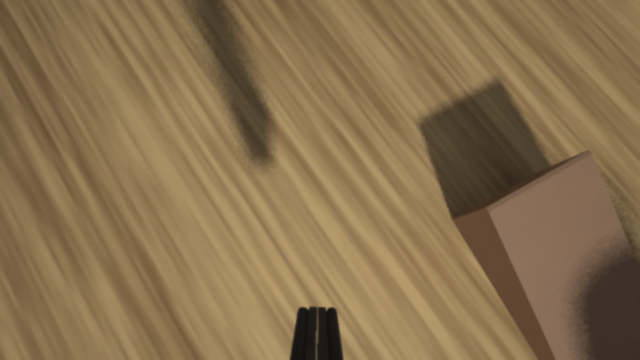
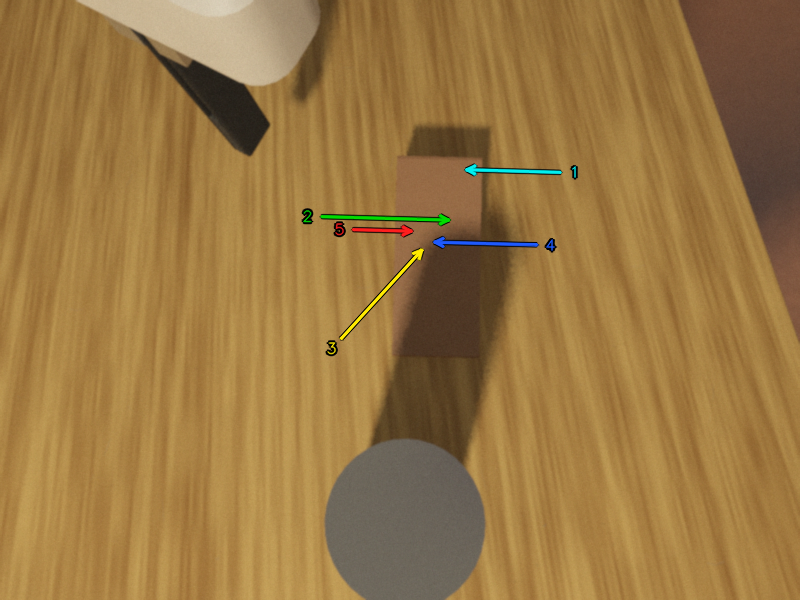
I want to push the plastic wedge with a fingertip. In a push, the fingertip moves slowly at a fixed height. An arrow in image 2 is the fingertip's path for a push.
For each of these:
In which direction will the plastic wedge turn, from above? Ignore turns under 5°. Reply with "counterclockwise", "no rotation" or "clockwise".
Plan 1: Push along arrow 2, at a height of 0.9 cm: clockwise
